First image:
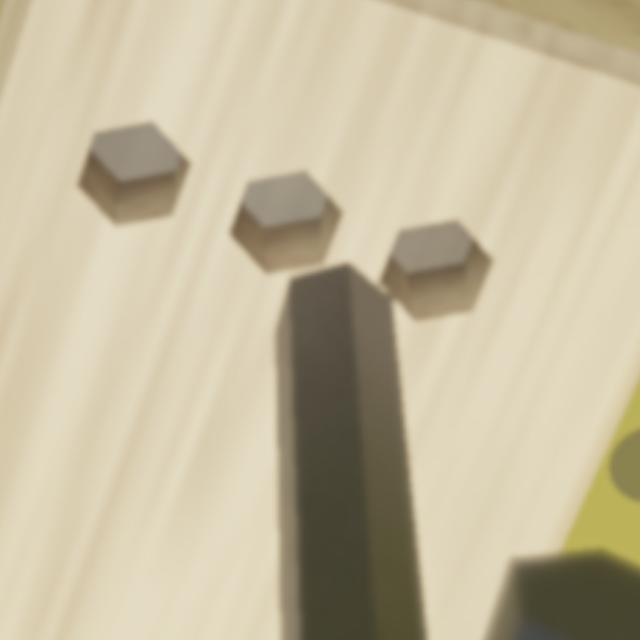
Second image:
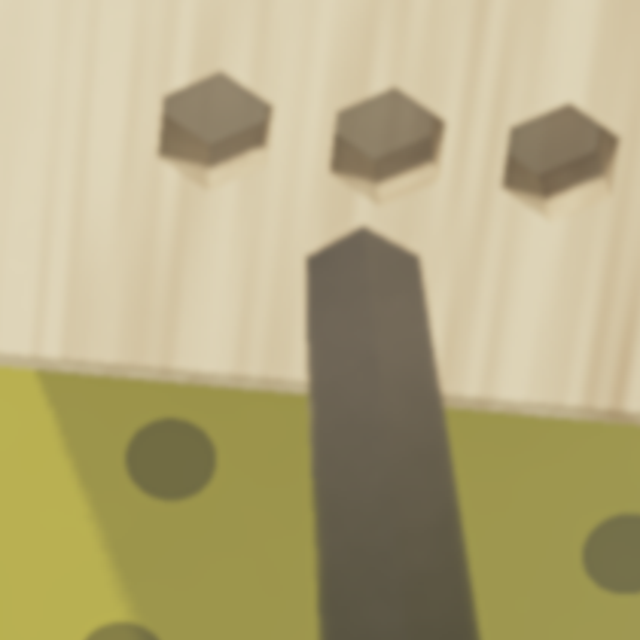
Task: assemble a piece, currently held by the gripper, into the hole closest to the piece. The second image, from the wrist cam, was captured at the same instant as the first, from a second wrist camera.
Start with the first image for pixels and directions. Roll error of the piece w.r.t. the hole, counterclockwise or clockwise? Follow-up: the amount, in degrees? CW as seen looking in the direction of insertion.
Counterclockwise, 6°

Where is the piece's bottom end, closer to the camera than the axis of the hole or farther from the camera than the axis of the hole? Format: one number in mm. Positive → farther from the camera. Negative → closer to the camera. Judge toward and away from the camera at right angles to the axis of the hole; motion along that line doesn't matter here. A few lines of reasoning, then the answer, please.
The first image: tip at [333, 312], hole at [285, 222]
The second image: tip at [361, 284], hole at [387, 146]
Let g be the gap along the axis, d the offset away from the first image's camera, and s the offset to the right in the first image
s ≈ 2.4 mm
In the first image it looks 5.0 mm out along the axis: 0.36 g + 0.93 d - 0.02 s = 5.0
In the second image it looks 6.8 mm out along the axis: 0.33 g - 0.93 d + 0.16 s = 6.8
Solving: g = 16.6 mm, d = -1.0 mm
Answer: -1.0

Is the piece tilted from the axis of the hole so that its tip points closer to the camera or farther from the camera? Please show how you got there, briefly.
If it were straight, the piece would be seen about 23° from end-on
It's seen about 25° from end-on
Its tail end leans 25 - 23 = 2° farther from the camera, so its tip points closer to the camera
Answer: Closer
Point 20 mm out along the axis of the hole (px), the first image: [292, 357]
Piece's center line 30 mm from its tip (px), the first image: [350, 593]
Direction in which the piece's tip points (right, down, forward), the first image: [0.06, -0.51, 0.86]
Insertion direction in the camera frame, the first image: [0.06, -0.48, 0.88]
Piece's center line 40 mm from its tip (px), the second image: [395, 624]
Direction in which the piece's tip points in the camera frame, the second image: [0.06, -0.39, 0.92]
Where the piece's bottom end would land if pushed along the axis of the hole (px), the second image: [351, 175]
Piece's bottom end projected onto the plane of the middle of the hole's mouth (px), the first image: [324, 204]
